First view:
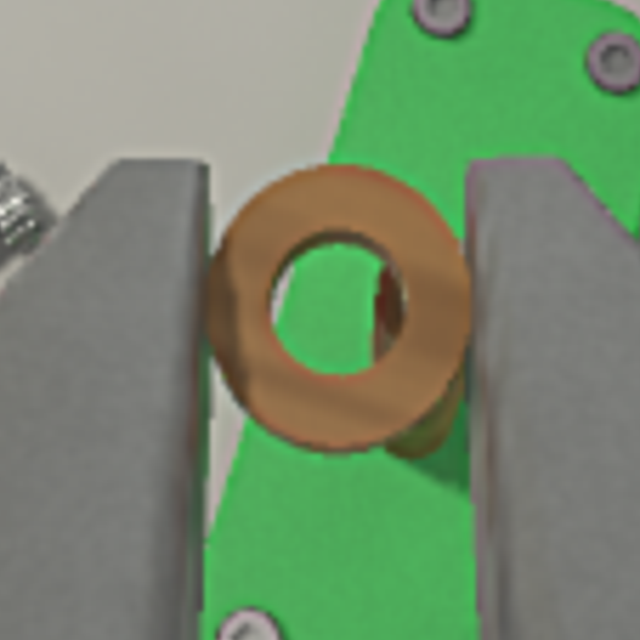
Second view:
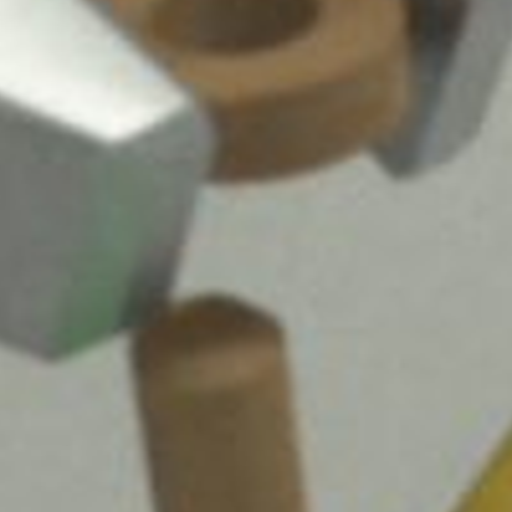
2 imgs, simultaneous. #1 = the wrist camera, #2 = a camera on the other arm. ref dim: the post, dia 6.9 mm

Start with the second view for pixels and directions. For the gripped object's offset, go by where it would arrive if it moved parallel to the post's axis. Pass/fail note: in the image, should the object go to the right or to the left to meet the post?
To the left
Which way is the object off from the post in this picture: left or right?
right
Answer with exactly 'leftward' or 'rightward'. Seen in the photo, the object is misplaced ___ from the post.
rightward
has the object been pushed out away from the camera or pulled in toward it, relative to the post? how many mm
pushed out away from the camera, 5.3 mm
